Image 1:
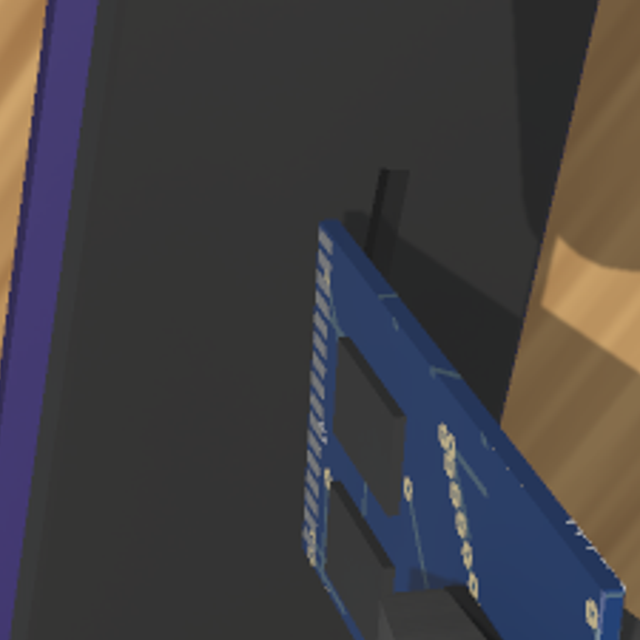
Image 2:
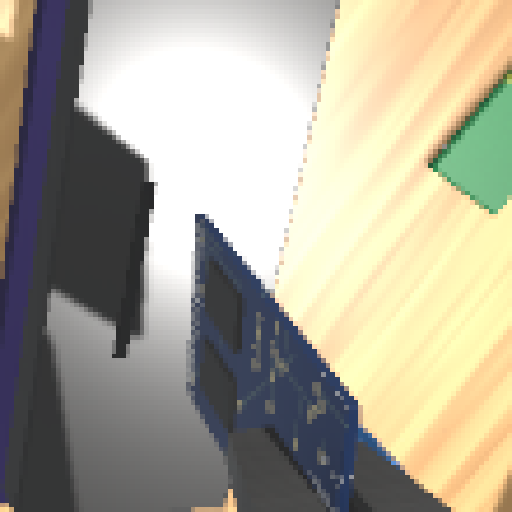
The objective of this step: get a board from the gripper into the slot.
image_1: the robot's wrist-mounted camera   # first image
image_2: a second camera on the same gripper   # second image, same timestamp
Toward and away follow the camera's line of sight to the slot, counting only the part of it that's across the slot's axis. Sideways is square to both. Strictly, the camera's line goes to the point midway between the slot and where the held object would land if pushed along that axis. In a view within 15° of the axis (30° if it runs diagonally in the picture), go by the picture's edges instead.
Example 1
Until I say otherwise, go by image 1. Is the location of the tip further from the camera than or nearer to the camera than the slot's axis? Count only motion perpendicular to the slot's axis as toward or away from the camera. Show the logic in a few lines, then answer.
Image 1: tip at (318, 387), slot at (361, 338)
Image 2: tip at (195, 304), slot at (133, 273)
Let g be the gap along the axis, d the offset away from image 1's camera, and s the offset to the right in image 1
s ≈ -5.5 mm
In image 1 it looks 2.1 mm out along the axis: 0.48 g + 0.88 d + 0.02 s = 2.1
In image 2 it looks 10.4 mm out along the axis: 0.53 g - 0.84 d - 0.1 s = 10.4
Solving: g = 12.1 mm, d = -4.1 mm
Answer: nearer
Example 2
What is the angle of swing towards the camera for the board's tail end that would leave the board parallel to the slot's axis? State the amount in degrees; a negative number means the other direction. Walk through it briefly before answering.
If it were straight, the board would be seen about 29° from end-on
It's seen about 32° from end-on
Its tail end leans 32 - 29 = 3° further from the camera, so its tip points nearer to the camera
Answer: 3
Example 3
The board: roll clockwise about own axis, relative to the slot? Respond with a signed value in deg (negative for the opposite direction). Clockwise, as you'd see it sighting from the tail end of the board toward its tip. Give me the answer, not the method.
-7
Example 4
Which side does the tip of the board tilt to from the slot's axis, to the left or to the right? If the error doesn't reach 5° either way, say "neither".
neither
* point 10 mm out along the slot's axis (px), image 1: (387, 384)
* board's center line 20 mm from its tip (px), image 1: (389, 495)
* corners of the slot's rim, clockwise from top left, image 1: (380, 168), (410, 170), (343, 497), (315, 496)
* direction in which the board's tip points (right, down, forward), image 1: [-0.09, -0.45, 0.89]
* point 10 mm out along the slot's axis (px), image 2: (152, 298)
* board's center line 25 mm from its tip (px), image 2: (244, 377)
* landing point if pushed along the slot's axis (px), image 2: (170, 274)
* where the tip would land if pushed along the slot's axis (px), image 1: (290, 331)
